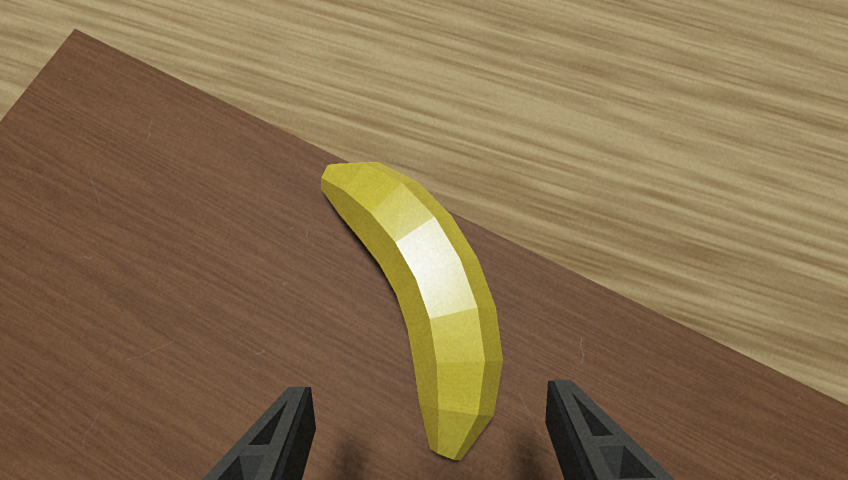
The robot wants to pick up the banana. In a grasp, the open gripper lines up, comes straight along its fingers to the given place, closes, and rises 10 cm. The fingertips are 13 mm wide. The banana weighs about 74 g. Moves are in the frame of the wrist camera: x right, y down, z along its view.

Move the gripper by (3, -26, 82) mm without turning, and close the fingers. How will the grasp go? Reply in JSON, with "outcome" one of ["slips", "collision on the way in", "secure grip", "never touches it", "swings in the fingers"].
{"outcome": "secure grip"}

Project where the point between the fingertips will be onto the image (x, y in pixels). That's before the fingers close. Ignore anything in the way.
(433, 276)

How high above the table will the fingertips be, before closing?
7 mm

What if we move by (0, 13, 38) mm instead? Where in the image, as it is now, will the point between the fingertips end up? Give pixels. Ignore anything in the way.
(428, 406)
